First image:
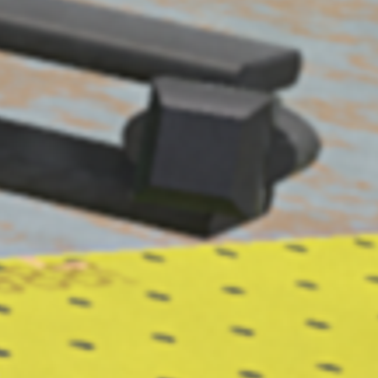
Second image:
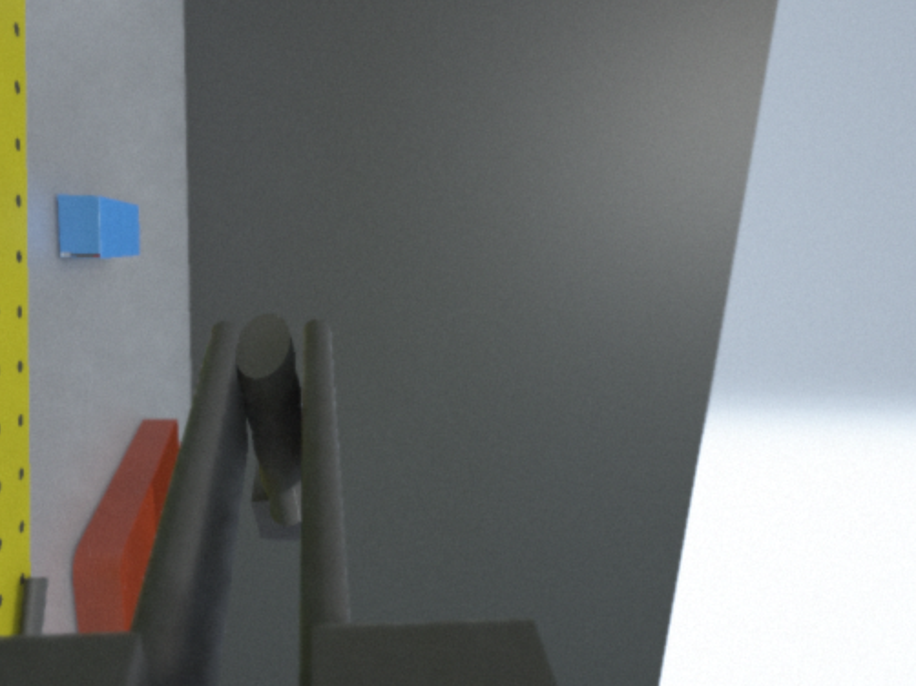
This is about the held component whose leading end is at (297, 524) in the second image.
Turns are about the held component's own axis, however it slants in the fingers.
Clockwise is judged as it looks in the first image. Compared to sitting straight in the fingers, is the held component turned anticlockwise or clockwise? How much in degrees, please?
Anticlockwise, 2.4°
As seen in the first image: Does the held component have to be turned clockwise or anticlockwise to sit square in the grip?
Clockwise
